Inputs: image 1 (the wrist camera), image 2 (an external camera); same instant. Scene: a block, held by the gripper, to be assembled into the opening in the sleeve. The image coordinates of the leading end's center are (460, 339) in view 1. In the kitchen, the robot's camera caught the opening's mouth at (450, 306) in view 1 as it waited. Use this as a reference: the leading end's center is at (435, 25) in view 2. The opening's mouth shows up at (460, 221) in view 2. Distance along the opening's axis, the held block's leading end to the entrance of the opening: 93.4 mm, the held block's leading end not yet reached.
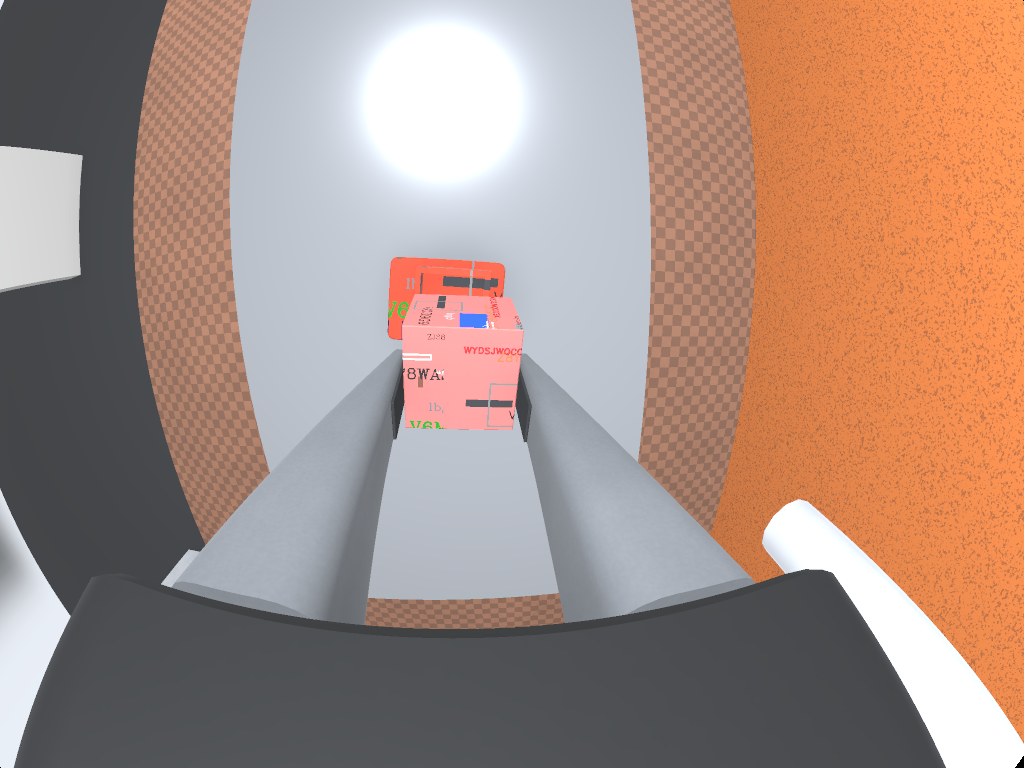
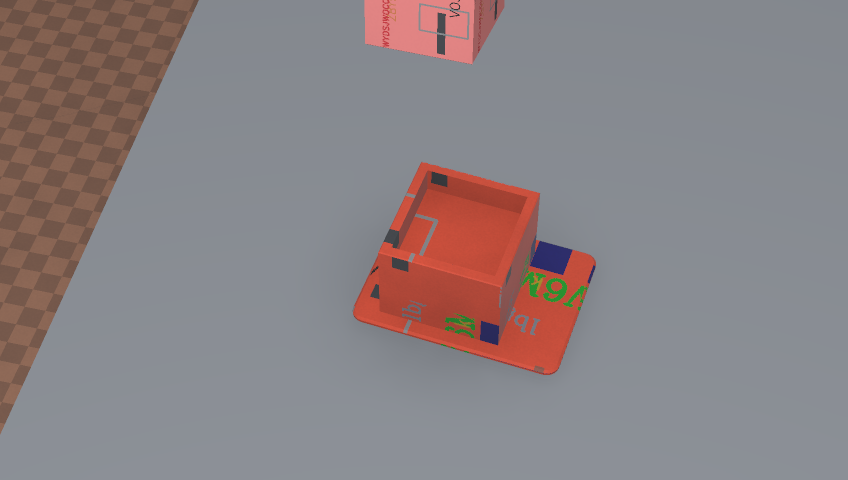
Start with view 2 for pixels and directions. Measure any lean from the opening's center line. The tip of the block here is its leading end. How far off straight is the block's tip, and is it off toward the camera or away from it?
11°, toward the camera
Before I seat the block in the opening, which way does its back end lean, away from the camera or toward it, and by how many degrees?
Away from the camera, by 11 degrees.
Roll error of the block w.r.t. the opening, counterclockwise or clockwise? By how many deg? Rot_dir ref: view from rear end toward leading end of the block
Counterclockwise, 1°
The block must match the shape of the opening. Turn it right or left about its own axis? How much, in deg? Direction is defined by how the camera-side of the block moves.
Left, 1°
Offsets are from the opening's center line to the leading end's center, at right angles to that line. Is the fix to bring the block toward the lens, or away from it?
Toward the lens, 5.3 mm.
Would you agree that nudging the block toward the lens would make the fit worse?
No
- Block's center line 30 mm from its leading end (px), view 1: (460, 375)
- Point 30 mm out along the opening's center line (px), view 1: (446, 312)
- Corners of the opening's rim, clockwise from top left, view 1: (420, 273), (485, 277), (480, 340), (417, 336)
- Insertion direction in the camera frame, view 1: [-0.07, -0.29, 0.96]
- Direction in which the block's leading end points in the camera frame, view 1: [-0.11, -0.46, 0.88]
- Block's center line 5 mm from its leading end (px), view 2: (436, 12)
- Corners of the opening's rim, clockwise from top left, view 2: (427, 170), (527, 197), (495, 276), (391, 247)
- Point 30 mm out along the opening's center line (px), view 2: (462, 167)
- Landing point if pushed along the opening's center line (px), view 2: (433, 210)
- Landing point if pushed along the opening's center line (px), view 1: (468, 311)
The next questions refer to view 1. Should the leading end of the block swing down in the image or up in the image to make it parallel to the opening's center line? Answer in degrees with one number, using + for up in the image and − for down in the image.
-11
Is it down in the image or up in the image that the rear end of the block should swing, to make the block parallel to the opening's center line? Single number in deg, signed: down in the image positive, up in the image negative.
-11
